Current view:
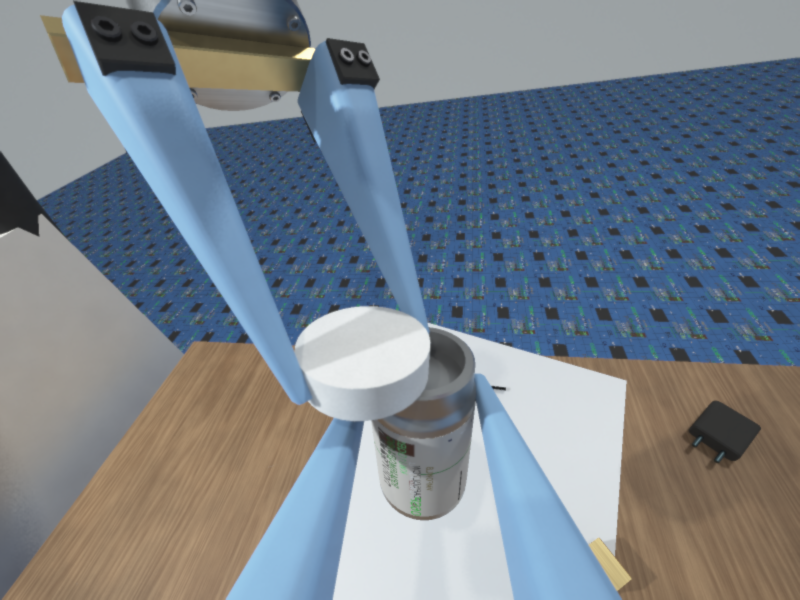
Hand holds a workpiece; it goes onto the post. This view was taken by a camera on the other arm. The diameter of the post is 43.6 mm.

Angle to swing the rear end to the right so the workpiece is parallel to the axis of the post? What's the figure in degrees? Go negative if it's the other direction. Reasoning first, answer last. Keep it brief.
Leading end at [365, 370]
10 mm back along its center line: [364, 349]
If it were straight, that would be at [362, 350]
The difference has a component of 1.3 px to the right
At about 2.72 px/mm, that's 1.3 / 2.72 = 0.5 mm
Its rear end leans asin(0.5 / 10) = 3° that way, so its leading end points to the left
So: -3
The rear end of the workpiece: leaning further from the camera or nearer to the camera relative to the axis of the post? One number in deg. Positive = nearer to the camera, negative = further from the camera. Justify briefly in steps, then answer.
If it were straight, the workpiece would be seen about 47° from end-on
It's seen about 48° from end-on
Its rear end leans 48 - 47 = 1° further from the camera, so its leading end points nearer to the camera
So: -1
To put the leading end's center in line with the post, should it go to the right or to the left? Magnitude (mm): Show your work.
Leading end at [365, 370], post at [420, 357]
Gap along the axis ≈ 1.4 mm
Pushed straight on, it lands at [365, 373]
Its miss has a component of 56.0 px to the left
Scale that way ≈ 2.52 px/mm
Offset = 56.0 / 2.52 = 22.2 mm
So: 22.2 mm right
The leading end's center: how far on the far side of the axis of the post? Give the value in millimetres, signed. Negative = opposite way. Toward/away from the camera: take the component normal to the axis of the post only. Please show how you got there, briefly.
Leading end at [365, 370], post at [420, 357]
Gap along the axis ≈ 1.4 mm
Pushed straight on, it lands at [365, 373]
Its miss has a component of 12.0 px nearer to the camera
Scale that way ≈ 1.74 px/mm
Offset = 12.0 / 1.74 = 6.9 mm
So: -6.9
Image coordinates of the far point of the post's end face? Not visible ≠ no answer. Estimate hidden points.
[415, 326]
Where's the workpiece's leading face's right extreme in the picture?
[427, 368]
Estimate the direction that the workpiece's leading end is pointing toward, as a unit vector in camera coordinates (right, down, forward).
[0.00, 0.87, 0.49]
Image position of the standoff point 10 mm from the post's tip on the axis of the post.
[420, 337]
